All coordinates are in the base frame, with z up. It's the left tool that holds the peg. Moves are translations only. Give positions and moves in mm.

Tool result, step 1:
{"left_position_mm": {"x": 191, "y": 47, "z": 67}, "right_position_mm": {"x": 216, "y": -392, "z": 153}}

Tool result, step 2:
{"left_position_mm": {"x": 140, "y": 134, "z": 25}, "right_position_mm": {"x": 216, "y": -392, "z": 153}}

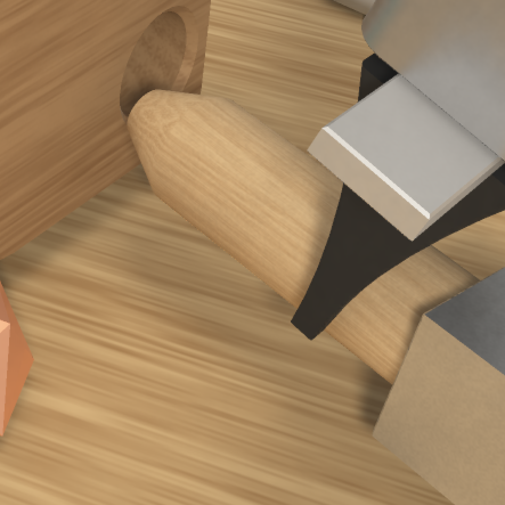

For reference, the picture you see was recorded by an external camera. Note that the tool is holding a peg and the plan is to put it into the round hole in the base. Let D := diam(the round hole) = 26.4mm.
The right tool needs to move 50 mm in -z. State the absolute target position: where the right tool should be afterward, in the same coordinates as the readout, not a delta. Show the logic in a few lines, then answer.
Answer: Now at {"x": 216, "y": -392, "z": 153}
Move by {"x": 0, "y": 0, "z": -50}
x: 216 + 0 = 216
y: -392 + 0 = -392
z: 153 - 50 = 103
Answer: {"x": 216, "y": -392, "z": 103}
